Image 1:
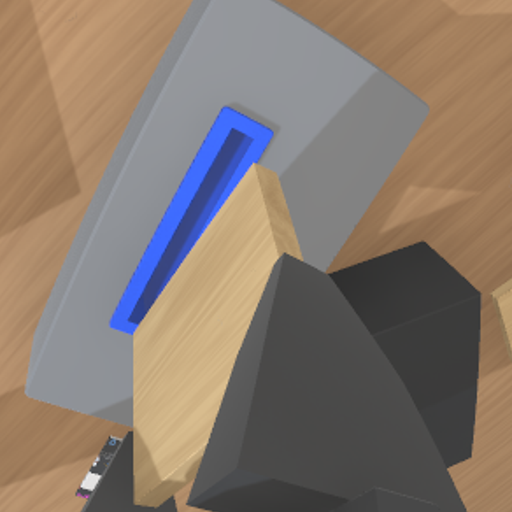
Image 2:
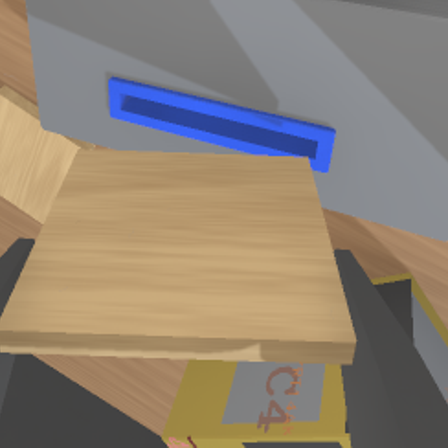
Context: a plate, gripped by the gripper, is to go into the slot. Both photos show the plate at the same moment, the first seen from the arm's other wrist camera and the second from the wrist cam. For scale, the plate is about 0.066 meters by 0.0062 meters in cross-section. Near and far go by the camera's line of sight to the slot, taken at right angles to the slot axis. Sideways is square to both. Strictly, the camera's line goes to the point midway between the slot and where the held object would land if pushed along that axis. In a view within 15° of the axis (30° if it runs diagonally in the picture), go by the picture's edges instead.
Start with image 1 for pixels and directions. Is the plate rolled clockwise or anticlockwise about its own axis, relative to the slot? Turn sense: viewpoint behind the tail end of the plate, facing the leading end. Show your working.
Across its leading end, its midline runs from (184, 258) to (205, 265)
Matched to the slot, that would run from (184, 258) to (205, 266)
So it's rolled about 2° anticlockwise
Answer: anticlockwise
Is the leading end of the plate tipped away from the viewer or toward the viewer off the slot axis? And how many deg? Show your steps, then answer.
If it were straight, the plate would be seen about 28° from end-on
It's seen about 44° from end-on
Its tail end leans 44 - 28 = 16° away from the viewer, so its leading end points toward the viewer
Answer: 16° toward
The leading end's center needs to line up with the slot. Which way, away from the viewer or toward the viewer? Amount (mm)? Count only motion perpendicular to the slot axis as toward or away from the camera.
0.1 mm toward
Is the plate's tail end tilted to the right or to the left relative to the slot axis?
left
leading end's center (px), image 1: (195, 262)
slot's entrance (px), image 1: (186, 234)
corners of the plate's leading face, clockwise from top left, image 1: (253, 161), (276, 172), (152, 337), (133, 332)
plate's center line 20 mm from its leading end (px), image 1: (200, 321)
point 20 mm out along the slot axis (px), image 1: (196, 265)
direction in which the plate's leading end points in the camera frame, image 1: [-0.06, -0.81, 0.59]
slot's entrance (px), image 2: (212, 124)
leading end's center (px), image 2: (193, 161)
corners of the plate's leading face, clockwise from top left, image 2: (78, 148), (308, 156), (305, 174), (79, 166)
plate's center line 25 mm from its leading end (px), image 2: (186, 228)
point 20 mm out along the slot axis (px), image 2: (190, 165)
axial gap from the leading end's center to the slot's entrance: 18.1 mm
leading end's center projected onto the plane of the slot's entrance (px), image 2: (213, 125)
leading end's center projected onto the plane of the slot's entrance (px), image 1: (185, 234)
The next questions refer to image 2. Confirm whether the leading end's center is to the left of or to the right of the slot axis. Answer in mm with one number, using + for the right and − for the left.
0.2
